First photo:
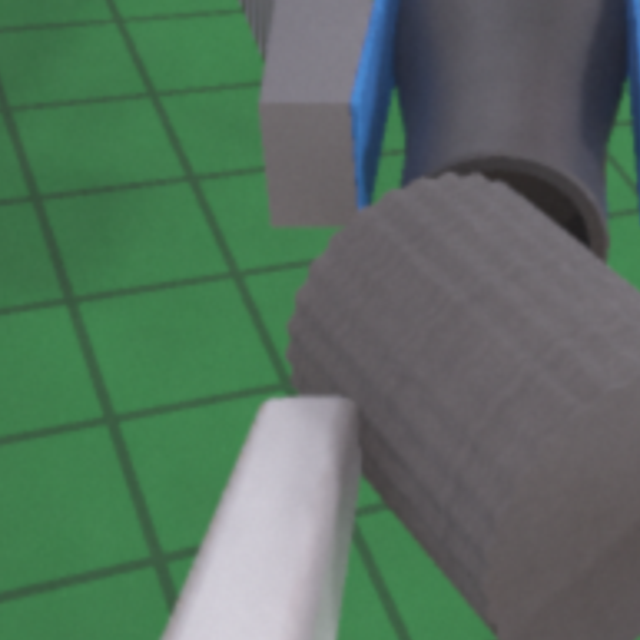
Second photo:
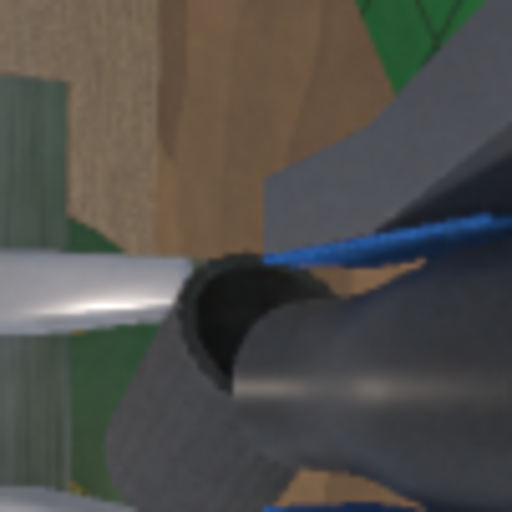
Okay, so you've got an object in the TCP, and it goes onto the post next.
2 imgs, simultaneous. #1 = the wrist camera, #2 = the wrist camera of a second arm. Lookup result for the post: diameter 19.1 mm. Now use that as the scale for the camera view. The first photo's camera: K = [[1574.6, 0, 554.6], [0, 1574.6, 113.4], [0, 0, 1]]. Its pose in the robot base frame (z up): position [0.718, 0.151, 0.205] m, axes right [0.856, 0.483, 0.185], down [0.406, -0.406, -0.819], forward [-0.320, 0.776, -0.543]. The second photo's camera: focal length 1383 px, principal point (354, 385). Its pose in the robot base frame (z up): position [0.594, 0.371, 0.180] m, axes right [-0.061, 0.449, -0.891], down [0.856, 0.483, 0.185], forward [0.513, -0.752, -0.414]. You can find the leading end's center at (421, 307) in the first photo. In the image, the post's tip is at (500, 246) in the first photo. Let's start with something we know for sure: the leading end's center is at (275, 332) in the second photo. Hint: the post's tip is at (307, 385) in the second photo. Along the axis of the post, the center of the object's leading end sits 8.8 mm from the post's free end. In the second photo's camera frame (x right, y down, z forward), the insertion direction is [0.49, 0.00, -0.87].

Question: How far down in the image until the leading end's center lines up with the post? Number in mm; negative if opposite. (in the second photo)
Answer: +6

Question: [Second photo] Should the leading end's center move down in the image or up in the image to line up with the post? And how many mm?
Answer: Down, 6 mm

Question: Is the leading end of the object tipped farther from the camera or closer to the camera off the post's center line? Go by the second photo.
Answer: Farther

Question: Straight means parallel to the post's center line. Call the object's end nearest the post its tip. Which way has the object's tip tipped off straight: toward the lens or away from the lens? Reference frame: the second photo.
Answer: Away from the lens, by 2°.

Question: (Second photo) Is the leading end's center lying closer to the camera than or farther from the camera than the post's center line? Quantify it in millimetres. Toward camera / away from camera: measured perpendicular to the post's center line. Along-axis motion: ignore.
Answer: 0 mm

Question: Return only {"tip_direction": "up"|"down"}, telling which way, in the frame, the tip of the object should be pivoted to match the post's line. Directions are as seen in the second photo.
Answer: {"tip_direction": "down"}

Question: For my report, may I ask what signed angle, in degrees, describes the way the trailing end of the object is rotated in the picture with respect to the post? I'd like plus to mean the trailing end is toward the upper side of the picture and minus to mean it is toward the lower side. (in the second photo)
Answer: -34°
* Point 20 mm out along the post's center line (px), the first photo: (492, 392)
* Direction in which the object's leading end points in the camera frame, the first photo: [-0.56, -0.40, 0.73]
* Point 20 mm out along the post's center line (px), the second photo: (234, 385)
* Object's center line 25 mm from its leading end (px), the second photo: (204, 443)
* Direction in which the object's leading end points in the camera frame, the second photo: [0.41, -0.56, -0.72]
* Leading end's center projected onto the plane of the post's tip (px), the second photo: (309, 330)
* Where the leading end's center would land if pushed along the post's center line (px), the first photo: (429, 248)
